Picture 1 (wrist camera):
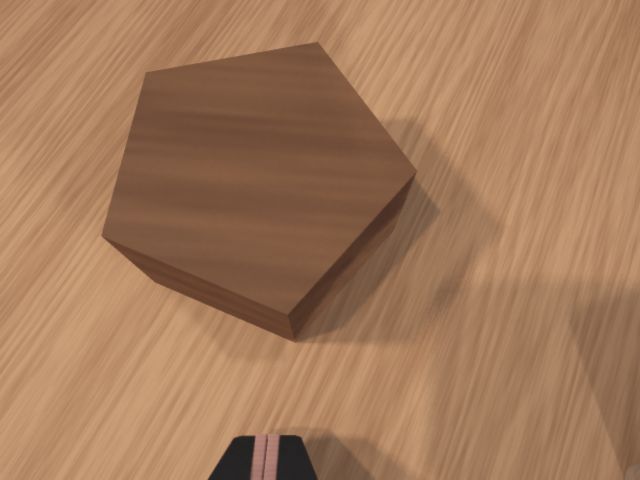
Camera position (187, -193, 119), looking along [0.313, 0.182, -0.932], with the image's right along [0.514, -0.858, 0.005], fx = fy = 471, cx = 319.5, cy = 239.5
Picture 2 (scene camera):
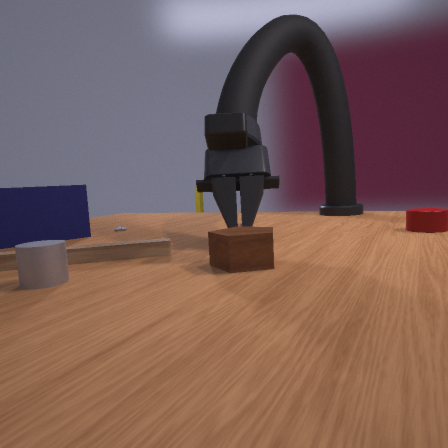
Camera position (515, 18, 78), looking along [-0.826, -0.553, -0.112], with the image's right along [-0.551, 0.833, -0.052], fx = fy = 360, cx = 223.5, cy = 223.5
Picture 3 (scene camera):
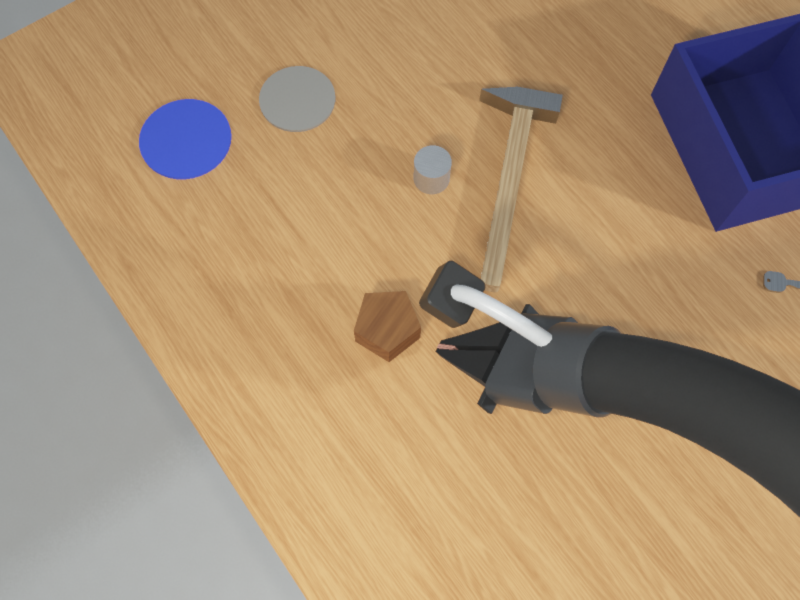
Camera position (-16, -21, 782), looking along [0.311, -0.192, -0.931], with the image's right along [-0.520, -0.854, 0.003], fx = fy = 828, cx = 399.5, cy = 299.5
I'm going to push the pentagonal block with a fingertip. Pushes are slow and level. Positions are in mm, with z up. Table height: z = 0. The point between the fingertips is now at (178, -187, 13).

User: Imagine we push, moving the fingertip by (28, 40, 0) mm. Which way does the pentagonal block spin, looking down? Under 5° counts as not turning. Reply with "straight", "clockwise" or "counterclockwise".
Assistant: clockwise

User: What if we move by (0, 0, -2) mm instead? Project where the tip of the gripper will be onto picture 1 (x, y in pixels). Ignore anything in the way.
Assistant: (270, 447)

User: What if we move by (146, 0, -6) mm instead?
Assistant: (524, 12)
